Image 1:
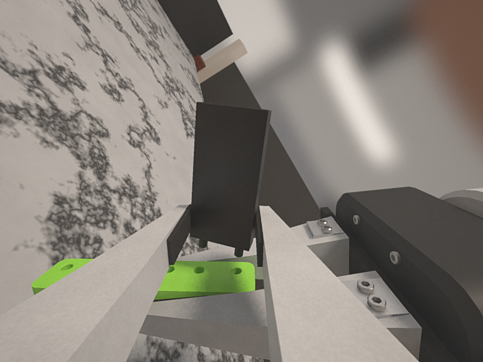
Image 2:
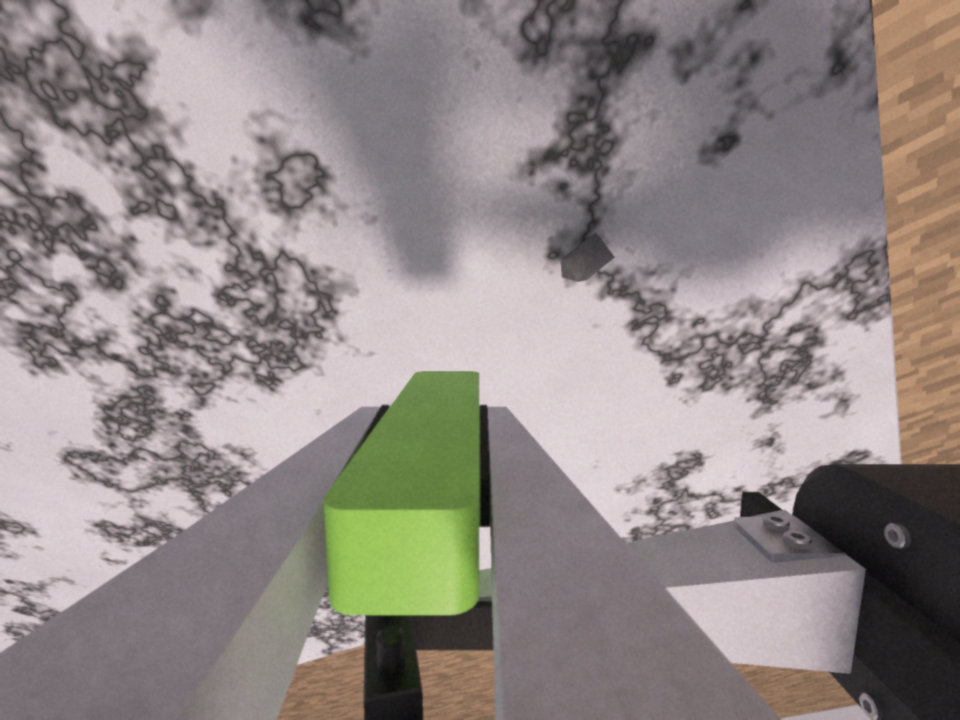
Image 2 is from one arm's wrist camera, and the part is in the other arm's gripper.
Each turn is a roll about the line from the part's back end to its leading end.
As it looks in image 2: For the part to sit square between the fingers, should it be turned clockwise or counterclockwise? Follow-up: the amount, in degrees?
13° clockwise
